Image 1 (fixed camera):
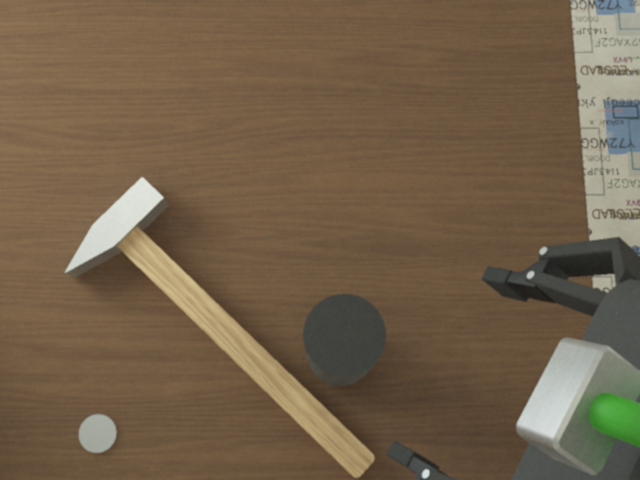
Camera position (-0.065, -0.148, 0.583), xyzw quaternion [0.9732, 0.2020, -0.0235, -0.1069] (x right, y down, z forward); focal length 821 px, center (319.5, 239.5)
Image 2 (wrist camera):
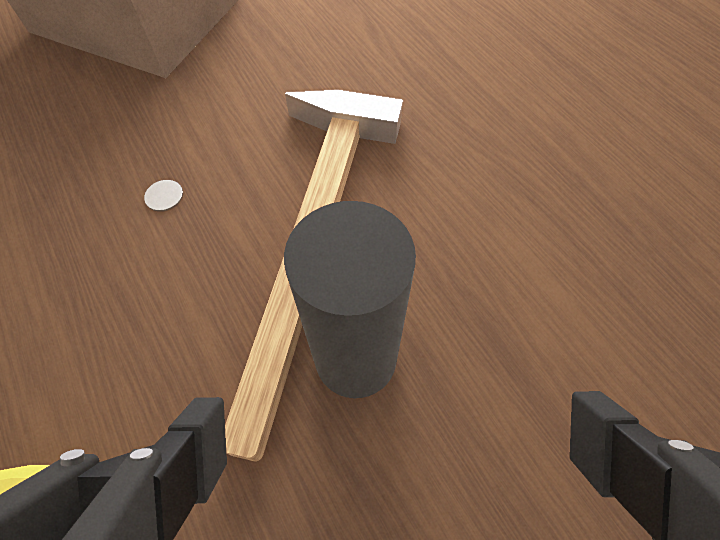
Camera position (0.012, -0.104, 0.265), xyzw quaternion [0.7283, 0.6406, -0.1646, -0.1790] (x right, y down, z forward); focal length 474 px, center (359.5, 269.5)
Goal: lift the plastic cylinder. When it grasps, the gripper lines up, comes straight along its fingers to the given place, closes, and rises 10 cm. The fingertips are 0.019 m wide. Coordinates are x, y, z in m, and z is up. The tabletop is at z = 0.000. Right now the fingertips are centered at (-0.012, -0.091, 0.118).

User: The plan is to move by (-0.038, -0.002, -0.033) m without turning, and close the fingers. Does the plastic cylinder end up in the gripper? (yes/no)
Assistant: no

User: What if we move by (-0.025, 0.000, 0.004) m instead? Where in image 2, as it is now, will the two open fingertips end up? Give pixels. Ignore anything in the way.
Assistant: (223, 346) and (547, 340)

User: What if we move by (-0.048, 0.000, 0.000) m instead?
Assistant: (226, 286) and (523, 281)

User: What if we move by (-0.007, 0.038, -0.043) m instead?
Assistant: (354, 418) and (617, 414)

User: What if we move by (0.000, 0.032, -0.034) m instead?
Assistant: (338, 436) and (618, 431)

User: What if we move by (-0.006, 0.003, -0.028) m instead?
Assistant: (255, 425) and (542, 420)

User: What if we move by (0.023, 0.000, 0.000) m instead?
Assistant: (225, 516) and (597, 511)

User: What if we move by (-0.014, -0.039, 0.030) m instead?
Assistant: (39, 373) and (445, 367)
